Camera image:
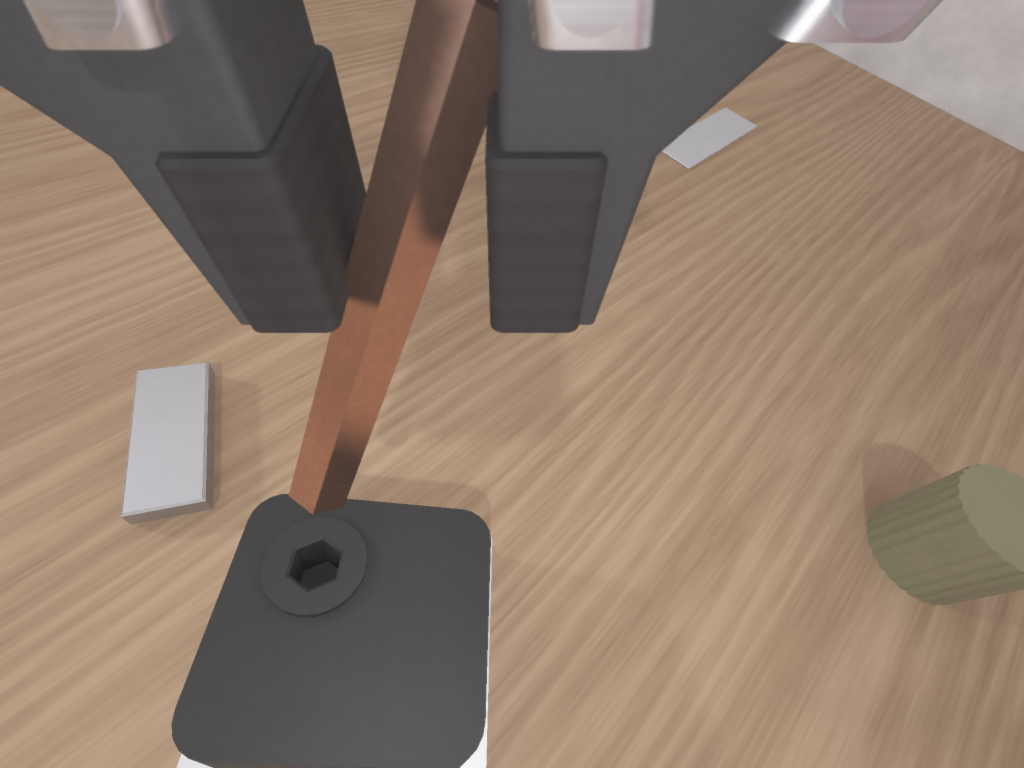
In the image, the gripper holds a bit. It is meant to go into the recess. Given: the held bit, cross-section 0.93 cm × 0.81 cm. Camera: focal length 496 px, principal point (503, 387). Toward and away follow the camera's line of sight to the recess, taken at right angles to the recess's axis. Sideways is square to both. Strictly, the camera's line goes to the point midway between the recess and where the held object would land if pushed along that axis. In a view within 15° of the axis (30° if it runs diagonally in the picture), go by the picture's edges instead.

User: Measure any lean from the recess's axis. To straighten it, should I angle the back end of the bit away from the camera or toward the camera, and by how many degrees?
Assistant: Toward the camera, 2 degrees

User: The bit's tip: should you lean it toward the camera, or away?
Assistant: away

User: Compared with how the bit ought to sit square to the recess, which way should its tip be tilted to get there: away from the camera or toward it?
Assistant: Away from the camera

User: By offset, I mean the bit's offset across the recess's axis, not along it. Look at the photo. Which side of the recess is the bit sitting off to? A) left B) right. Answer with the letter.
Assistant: B

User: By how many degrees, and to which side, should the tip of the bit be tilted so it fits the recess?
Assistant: 17° to the right
